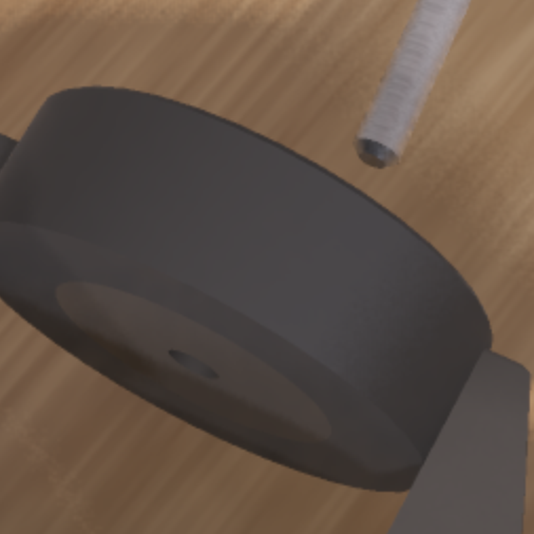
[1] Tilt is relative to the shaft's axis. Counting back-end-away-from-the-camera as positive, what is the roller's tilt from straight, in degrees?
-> 2 degrees
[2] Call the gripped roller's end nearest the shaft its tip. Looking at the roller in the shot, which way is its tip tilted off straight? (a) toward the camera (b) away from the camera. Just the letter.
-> a
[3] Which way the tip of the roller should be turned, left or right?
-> It should be turned to the left.
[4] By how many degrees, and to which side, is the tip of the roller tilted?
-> 4° to the right
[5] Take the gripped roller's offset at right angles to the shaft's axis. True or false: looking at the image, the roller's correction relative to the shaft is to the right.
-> True
